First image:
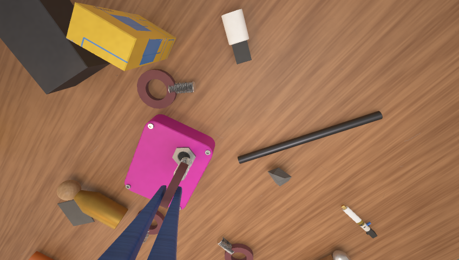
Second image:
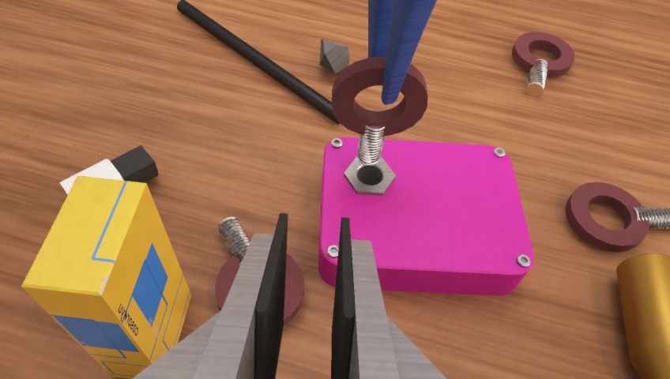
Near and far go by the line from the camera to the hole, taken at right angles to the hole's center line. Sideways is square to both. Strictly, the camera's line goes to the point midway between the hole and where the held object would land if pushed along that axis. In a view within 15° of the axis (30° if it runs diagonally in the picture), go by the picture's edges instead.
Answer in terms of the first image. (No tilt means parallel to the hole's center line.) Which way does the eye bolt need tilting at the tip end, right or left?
Left

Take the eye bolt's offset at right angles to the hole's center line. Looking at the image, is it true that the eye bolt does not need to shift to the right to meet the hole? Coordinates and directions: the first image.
Yes

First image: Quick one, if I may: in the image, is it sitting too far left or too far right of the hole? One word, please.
right

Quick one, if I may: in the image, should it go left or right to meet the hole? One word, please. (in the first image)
left
